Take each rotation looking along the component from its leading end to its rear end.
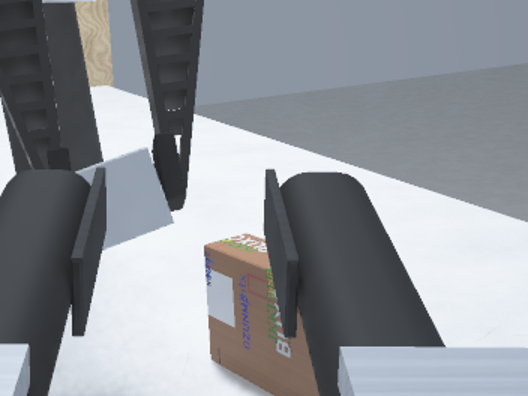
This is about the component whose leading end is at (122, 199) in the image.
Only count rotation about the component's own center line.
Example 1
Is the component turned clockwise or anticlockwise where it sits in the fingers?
anticlockwise
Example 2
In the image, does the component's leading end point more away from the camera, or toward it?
toward
